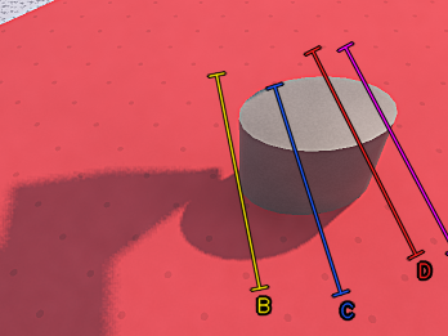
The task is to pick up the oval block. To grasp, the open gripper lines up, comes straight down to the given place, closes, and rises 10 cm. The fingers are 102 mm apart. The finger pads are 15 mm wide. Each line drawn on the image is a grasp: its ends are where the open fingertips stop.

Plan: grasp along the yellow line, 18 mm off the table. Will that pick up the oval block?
No
